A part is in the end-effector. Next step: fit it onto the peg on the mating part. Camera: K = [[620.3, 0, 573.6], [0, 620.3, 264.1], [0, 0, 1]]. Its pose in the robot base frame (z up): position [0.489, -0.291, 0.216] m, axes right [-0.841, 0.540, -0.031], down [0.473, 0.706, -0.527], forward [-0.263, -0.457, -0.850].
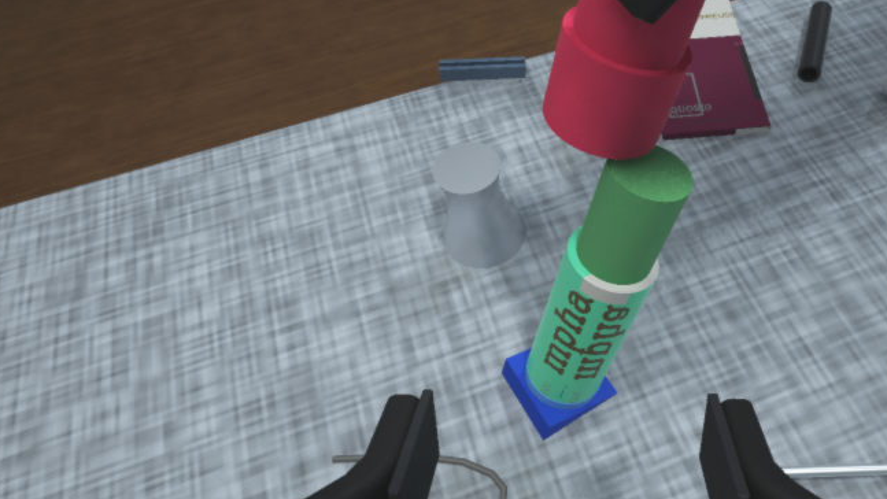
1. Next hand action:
Shift the part 16 mm right and 9 mm to the near side. Then push it straight on.
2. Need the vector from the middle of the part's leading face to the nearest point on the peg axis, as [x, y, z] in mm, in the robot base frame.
[-3.7, 17.8, -1.2]
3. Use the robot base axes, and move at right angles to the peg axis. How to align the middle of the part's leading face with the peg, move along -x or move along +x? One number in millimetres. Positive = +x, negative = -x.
-4
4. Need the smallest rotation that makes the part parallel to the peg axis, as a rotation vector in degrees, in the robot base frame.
[0, 0, 0]
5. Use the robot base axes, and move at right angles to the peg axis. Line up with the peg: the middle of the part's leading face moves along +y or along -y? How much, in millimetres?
18 mm +y
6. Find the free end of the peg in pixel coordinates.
(650, 170)
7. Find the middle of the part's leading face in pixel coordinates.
(601, 120)
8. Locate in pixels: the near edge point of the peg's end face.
(642, 197)
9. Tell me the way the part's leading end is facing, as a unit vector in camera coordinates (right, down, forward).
[-0.24, 0.65, 0.72]
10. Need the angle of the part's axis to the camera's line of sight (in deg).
57
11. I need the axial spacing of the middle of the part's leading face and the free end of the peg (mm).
3
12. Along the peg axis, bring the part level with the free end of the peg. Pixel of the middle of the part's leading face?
(598, 129)
